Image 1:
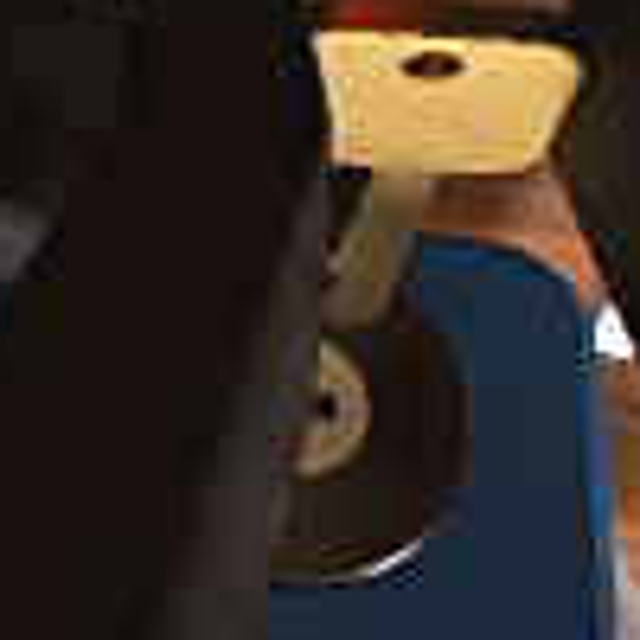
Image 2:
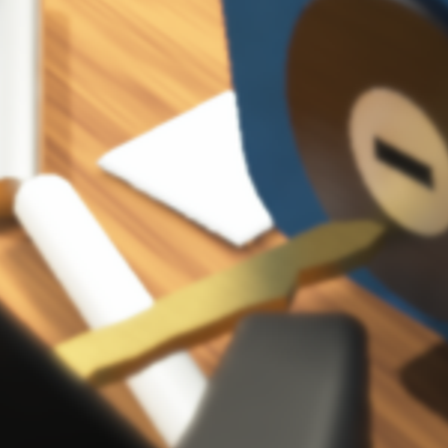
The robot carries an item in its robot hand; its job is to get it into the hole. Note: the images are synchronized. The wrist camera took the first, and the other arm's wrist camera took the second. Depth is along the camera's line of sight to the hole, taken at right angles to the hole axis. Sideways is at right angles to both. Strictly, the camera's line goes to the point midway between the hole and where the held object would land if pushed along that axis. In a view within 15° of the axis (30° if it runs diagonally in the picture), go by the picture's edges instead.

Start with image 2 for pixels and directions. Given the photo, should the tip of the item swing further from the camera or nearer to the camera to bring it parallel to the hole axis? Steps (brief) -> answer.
If it were straight, the item would be seen about 59° from end-on
It's seen about 53° from end-on
Its rear end leans 59 - 53 = 6° nearer to the camera, so its tip points further from the camera
=> nearer

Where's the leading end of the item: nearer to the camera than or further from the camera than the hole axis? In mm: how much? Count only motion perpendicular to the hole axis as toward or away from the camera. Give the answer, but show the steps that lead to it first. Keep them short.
Image 2: tip at [377, 234], hole at [403, 163]
Image 1: tip at [340, 314], hole at [294, 402]
Let g be the gap along the axis, d the offset away from image 2's camera, and s the offset downward in image 2
s ≈ 4.0 mm
In image 2 it looks 4.8 mm out along the axis: 0.84 g + 0.55 d - 0.01 s = 4.8
In image 1 it looks 1.3 mm across the axis (right is positive): 0.55 d - 0.83 s = 1.3
Solving: g = 0.3 mm, d = 8.4 mm
=> further, 8.4 mm

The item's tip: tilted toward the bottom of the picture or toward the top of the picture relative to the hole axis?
down

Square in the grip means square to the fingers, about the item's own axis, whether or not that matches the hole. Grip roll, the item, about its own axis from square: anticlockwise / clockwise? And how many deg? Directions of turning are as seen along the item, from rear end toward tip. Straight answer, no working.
clockwise, 4°
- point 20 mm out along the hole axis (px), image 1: [333, 290]
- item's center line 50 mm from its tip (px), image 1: [438, 29]
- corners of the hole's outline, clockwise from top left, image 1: [252, 382], [336, 394], [335, 422], [251, 410]
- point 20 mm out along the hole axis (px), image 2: [202, 272]
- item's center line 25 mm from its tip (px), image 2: [136, 349]
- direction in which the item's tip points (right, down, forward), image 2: [0.67, -0.38, 0.64]
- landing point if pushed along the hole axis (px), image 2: [379, 232]
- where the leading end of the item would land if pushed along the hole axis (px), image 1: [340, 315]

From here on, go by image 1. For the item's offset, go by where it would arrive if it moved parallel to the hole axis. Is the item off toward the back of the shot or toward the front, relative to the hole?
Toward the back

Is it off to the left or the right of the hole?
right

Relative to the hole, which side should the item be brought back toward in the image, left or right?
Left

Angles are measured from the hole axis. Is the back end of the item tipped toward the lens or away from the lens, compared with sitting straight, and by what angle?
Toward the lens, 7°
